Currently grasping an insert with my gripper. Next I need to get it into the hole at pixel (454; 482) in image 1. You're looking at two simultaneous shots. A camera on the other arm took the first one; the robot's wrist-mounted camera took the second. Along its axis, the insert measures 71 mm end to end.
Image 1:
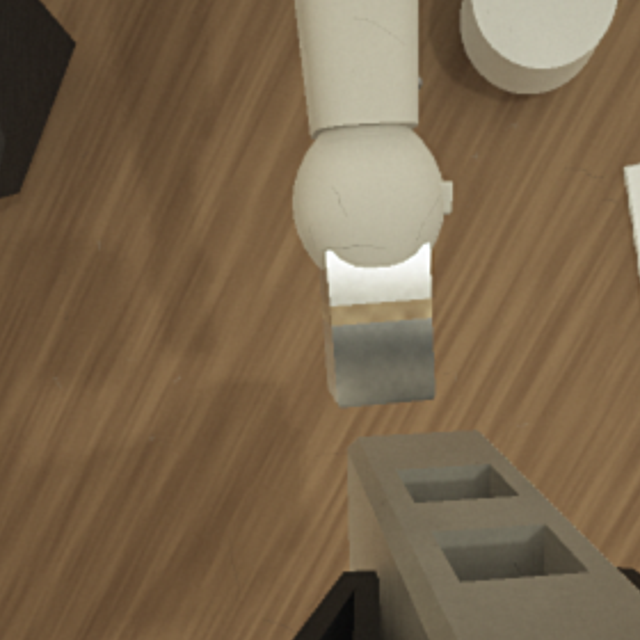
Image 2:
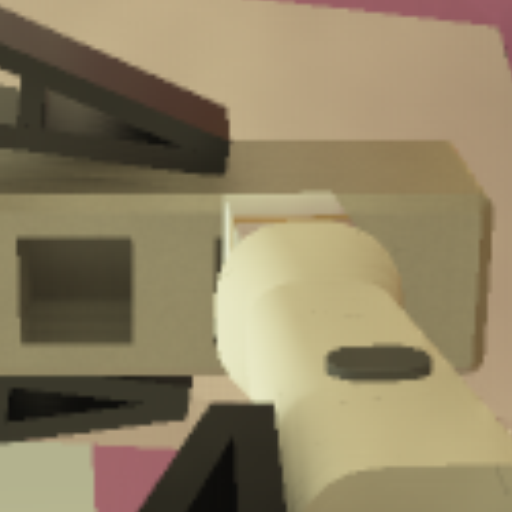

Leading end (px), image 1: (379, 396)
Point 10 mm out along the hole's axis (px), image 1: (456, 405)
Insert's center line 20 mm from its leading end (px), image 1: (368, 224)
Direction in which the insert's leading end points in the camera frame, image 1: [0.07, 0.96, 0.27]
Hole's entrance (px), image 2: (271, 291)
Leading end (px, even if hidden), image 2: (275, 244)
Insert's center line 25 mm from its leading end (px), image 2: (313, 325)
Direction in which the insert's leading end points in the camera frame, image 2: [-0.07, -0.28, 0.96]
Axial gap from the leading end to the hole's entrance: 12 mm
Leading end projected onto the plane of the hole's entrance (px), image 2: (268, 210)
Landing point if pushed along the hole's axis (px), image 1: (380, 488)

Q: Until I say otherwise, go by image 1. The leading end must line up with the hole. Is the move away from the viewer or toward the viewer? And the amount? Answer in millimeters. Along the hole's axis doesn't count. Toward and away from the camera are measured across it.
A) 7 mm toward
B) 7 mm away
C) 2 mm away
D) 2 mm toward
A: C

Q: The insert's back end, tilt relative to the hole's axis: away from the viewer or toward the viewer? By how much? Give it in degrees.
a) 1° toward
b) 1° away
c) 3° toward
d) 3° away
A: d

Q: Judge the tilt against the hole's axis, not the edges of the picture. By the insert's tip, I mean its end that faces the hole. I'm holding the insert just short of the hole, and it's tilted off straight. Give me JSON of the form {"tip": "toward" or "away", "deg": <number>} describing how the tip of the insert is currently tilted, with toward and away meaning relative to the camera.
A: {"tip": "toward", "deg": 3}

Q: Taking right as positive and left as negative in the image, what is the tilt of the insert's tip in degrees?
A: 3°

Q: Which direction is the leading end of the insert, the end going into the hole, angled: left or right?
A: right

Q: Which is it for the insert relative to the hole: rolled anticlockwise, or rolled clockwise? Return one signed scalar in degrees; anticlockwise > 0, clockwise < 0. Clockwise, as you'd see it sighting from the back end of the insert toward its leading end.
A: 0

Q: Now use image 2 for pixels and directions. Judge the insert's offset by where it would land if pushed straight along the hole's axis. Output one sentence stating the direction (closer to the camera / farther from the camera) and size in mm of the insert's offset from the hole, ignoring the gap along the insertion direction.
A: The insert is 10 mm closer to the camera.
